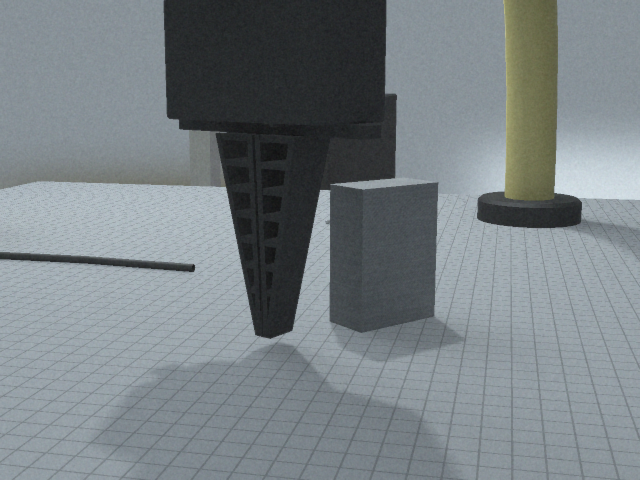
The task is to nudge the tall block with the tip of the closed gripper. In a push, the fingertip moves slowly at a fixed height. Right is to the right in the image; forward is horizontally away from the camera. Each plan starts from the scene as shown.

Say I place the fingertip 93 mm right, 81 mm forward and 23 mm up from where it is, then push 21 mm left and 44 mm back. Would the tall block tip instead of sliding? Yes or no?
No

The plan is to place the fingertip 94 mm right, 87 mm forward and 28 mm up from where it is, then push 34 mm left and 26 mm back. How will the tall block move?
It slides, and turns counterclockwise by about 15° (seen from above).

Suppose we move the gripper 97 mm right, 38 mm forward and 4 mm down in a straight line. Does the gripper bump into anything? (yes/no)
yes

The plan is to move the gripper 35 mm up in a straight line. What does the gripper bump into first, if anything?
Nothing

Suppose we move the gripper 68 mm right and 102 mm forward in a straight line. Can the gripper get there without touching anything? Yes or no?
No
